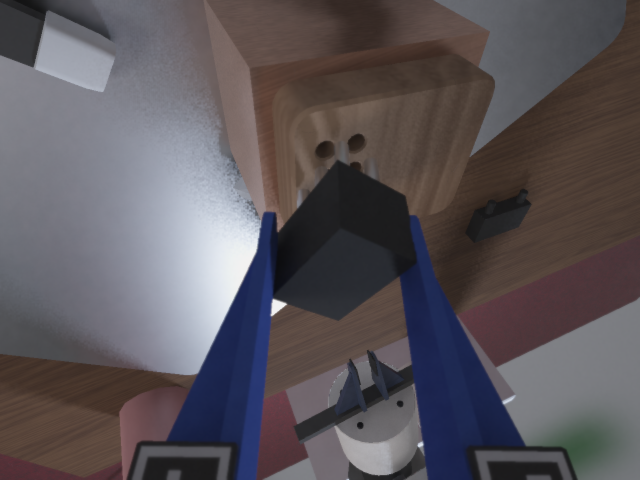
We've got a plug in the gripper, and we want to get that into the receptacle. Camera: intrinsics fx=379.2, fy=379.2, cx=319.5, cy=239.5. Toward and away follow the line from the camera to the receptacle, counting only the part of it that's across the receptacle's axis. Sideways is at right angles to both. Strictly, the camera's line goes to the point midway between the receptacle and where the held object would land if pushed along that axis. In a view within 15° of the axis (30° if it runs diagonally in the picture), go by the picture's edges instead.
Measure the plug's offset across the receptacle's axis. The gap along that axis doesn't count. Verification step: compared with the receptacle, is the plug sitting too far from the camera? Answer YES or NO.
NO
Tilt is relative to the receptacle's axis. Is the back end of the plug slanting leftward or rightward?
It slants leftward.
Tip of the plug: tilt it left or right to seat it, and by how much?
Left by 20°
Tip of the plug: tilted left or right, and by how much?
Right by 20°
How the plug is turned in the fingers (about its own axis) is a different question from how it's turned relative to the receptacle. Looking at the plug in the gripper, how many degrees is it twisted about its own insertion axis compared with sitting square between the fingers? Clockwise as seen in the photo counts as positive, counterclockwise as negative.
31°
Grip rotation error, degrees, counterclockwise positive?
-31°
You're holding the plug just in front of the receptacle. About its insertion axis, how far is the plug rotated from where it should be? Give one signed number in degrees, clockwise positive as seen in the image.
+31°
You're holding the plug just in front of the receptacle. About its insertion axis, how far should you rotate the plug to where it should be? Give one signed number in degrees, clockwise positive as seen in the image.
-31°
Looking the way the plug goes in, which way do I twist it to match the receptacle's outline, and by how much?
Counterclockwise, 31°
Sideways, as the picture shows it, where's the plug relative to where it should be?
Too far left
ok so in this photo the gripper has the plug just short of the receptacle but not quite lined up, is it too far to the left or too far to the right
too far to the left
